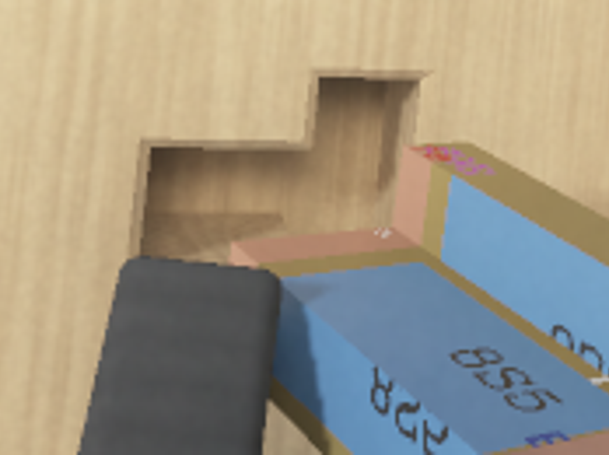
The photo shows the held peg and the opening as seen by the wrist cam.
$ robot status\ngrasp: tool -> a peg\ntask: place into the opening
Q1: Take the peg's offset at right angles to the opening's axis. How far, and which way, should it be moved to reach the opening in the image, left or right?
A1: 3 mm left

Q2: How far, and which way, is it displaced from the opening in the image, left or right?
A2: 3 mm right

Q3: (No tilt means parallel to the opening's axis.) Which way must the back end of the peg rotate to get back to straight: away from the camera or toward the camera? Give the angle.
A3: Toward the camera, 8°

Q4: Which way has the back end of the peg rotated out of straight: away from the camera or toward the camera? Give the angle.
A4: Away from the camera, 8°

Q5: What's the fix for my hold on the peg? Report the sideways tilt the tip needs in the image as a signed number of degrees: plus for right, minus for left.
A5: 18°

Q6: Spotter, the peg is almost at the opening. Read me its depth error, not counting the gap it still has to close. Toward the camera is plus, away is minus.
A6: -1 mm

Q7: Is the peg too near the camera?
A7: No

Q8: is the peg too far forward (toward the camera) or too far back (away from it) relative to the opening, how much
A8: too far back, 1 mm

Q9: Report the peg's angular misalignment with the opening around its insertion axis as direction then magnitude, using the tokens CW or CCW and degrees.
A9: CW 3
